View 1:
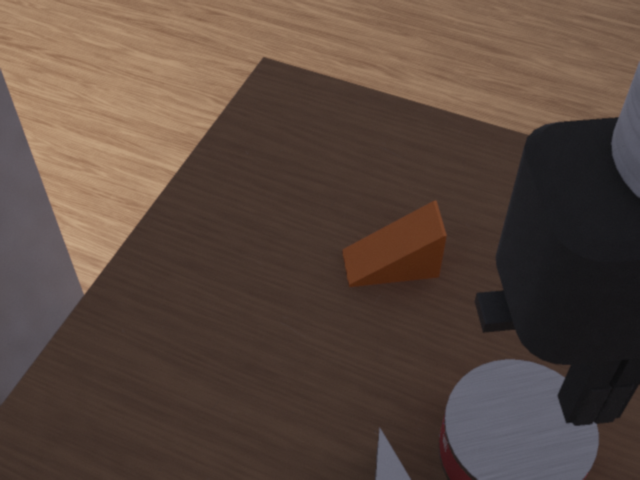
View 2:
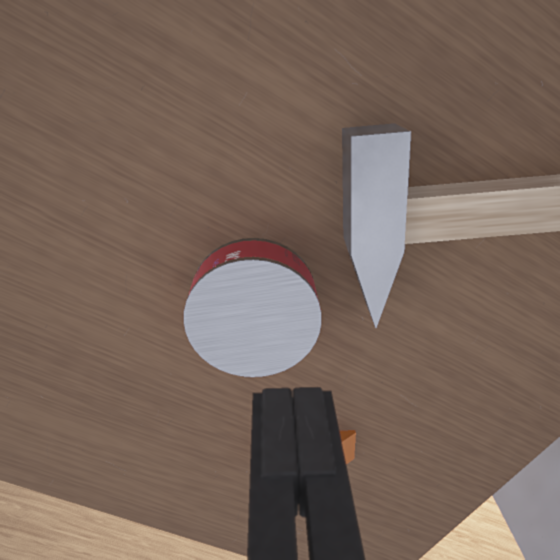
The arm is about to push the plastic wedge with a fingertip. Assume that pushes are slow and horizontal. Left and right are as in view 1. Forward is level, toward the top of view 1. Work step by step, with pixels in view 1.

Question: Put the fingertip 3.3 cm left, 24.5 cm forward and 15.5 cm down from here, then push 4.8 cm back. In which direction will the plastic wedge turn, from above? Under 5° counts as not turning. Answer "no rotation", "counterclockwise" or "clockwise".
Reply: Center of mass: (404, 249)
Path: (420, 199) to (425, 252)
Looking along the push, its line passes 1.3 cm left of the center of mass.
Pushing on the left turns it clockwise.
Answer: clockwise
